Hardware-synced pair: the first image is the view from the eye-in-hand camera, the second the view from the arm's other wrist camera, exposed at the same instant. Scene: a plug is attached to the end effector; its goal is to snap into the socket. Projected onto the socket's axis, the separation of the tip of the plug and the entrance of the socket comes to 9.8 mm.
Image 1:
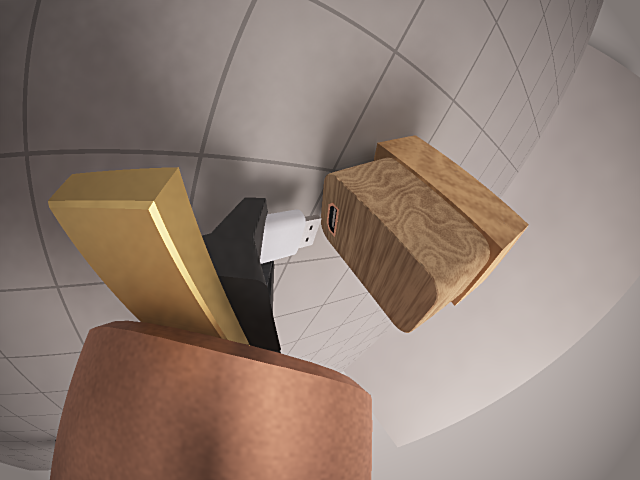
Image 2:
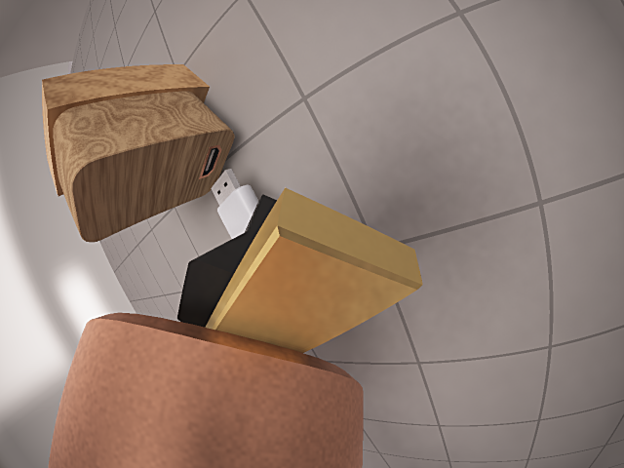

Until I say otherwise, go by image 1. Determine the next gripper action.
Tilt the plug's tail end 7° down in the image and 15° away from the camera, pivoting on its tip. Move the plug 1.1 mm up in the image and 0.9 mm away from the camera. Then push it straight in.
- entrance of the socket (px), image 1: (332, 218)
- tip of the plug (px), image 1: (314, 228)
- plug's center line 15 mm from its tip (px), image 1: (283, 235)
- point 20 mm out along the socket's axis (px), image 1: (290, 234)
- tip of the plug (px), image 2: (222, 177)
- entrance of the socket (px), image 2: (211, 161)
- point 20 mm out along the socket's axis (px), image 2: (240, 194)
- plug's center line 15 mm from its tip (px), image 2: (239, 211)
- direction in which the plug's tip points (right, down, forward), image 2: [-0.49, -0.87, -0.02]
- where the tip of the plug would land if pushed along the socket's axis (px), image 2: (208, 162)
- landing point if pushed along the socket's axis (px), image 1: (334, 220)
